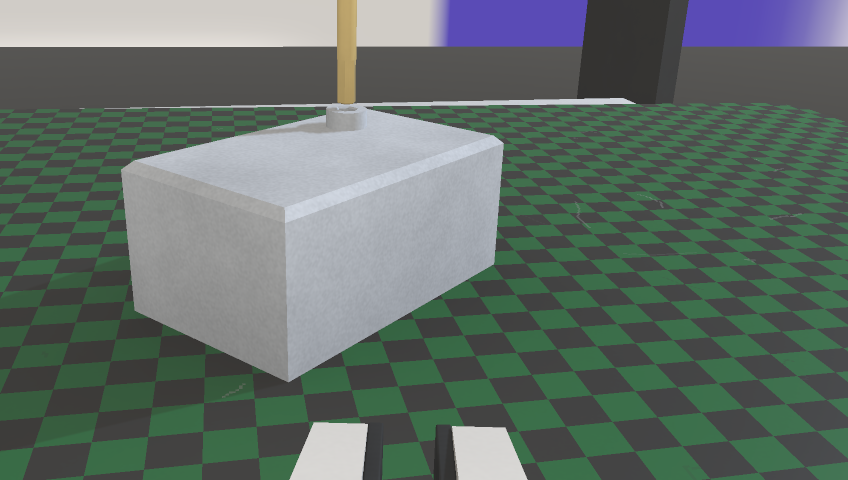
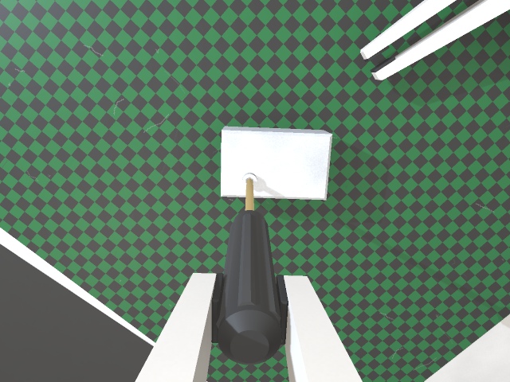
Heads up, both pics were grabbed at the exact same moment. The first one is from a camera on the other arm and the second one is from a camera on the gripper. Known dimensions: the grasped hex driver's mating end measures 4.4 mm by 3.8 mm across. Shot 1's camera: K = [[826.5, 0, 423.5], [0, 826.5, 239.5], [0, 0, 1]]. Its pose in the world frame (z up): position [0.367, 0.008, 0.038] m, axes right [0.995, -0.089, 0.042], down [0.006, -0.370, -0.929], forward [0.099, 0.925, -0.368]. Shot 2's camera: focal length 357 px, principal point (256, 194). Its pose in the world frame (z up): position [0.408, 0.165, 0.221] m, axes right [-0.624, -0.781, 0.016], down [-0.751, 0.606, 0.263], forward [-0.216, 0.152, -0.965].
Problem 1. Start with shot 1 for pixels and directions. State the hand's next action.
It's lined up and straight, so guide it straight in.
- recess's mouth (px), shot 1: (346, 108)
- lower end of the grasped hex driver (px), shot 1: (346, 102)
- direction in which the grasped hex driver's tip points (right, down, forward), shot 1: [-0.04, 0.93, 0.37]
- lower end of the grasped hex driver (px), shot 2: (249, 181)
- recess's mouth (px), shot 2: (249, 181)
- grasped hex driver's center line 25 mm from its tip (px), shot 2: (249, 191)
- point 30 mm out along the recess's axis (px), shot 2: (249, 193)
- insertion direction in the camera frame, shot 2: [-0.02, -0.26, 0.96]
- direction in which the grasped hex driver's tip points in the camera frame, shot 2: [-0.02, -0.26, 0.96]
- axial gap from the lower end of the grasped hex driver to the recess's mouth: 1.4 mm
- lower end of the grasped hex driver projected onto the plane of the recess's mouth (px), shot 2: (249, 181)
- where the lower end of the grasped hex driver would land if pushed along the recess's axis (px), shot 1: (346, 108)
